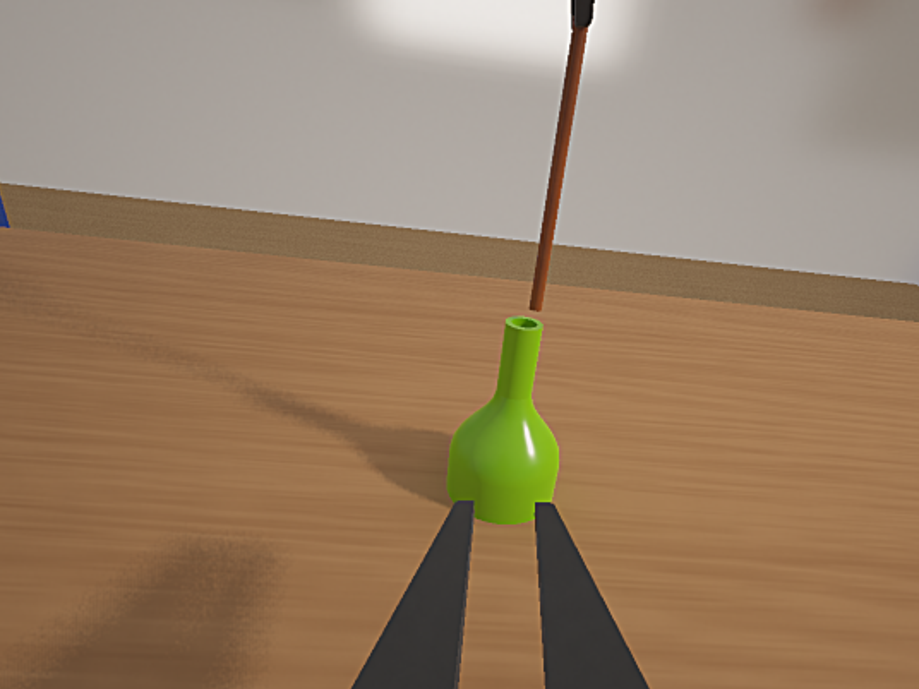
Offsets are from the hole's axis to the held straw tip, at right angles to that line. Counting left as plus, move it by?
3.5 mm
